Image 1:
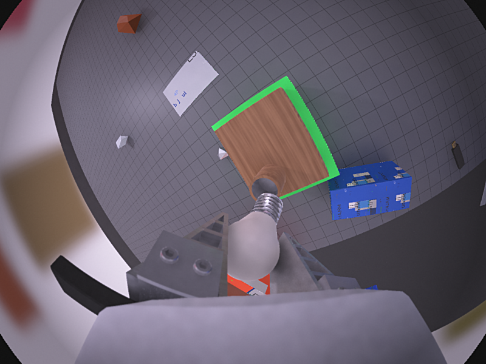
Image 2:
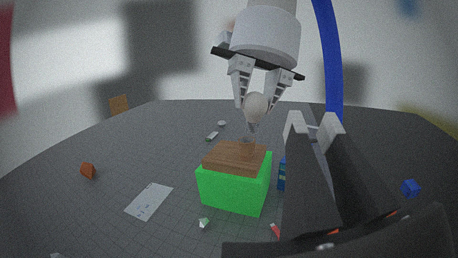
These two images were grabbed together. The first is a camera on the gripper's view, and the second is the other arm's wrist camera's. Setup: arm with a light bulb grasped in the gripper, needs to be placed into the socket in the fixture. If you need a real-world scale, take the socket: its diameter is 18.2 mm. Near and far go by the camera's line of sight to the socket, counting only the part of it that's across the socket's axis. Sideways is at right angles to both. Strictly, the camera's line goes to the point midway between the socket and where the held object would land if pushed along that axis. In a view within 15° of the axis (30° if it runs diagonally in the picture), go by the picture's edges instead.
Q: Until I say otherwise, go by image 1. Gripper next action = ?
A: Tilt the light bulb's back end 13° closer to the camera, pivoting on its leading end. Shift the light bulb 7.2 mm left. Then push it straight in.
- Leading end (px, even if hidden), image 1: (270, 202)
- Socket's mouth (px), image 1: (264, 190)
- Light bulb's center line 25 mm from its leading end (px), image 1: (256, 233)
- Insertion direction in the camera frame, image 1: [0.36, -0.38, 0.85]
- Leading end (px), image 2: (251, 130)
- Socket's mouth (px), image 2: (246, 139)
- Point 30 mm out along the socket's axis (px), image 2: (246, 116)
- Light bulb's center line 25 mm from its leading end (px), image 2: (253, 113)
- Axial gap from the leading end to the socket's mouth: 10.6 mm
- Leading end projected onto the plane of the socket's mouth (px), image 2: (252, 138)
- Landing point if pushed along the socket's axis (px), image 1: (274, 195)
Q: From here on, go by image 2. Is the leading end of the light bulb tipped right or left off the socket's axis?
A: Left
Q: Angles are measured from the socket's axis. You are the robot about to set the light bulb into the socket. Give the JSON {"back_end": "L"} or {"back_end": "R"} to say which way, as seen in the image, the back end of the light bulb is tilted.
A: {"back_end": "R"}
